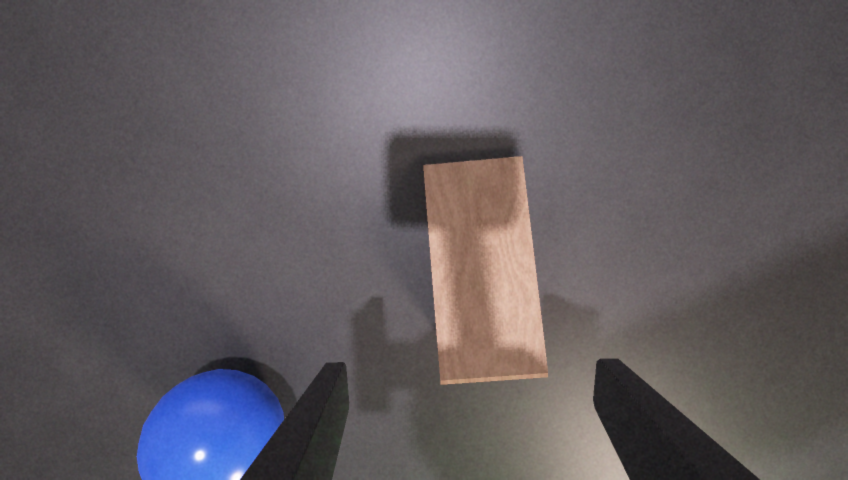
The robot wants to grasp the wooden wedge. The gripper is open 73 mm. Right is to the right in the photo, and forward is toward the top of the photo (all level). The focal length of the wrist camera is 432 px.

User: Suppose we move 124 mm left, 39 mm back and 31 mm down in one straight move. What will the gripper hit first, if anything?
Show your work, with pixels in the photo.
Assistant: Path of the gripper's tip: (470, 382) to (144, 420)
Height above the table: 90 mm to 59 mm
Nothing is in the way.
Answer: Nothing
